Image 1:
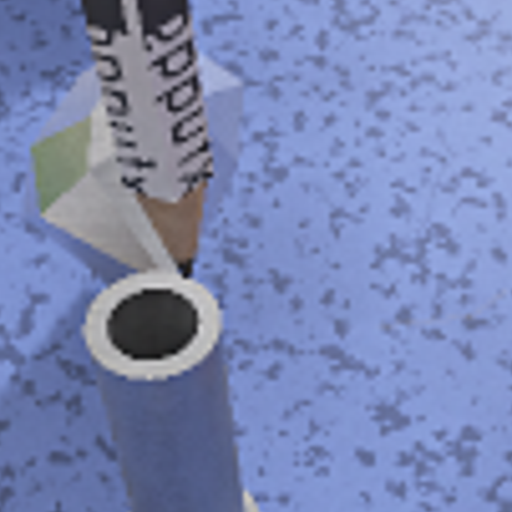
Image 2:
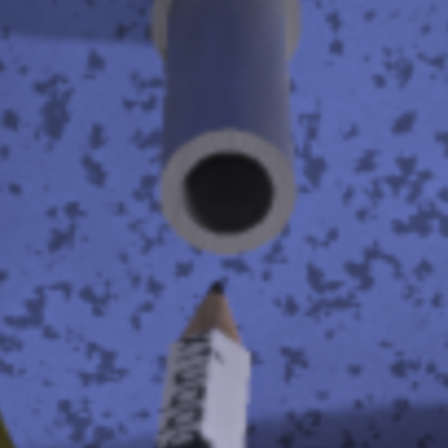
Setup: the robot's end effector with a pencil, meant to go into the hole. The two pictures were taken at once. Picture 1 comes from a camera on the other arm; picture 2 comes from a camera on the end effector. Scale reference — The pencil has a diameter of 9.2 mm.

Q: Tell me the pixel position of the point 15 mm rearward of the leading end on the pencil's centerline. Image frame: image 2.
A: (208, 360)
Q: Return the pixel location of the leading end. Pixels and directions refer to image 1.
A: (187, 275)
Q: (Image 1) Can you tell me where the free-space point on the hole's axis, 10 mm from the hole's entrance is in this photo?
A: (140, 262)
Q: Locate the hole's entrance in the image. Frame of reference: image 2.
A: (227, 193)
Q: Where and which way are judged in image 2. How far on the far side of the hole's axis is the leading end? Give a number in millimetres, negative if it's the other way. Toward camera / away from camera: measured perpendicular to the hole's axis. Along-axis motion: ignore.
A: 5.1
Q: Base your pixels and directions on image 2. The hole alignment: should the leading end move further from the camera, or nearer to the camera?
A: Nearer
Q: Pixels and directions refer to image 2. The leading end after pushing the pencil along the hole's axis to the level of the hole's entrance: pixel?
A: (216, 236)
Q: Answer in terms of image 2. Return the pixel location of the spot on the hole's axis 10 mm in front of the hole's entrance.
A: (228, 238)
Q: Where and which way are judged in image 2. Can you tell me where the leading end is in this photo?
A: (216, 284)
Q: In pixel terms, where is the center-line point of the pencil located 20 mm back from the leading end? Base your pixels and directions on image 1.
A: (160, 135)
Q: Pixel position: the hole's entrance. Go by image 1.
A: (152, 323)
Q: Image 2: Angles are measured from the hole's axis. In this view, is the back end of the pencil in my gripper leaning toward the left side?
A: Yes
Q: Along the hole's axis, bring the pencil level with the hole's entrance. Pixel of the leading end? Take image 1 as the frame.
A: (197, 338)
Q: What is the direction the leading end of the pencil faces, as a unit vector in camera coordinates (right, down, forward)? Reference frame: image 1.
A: [0.00, 0.52, 0.86]
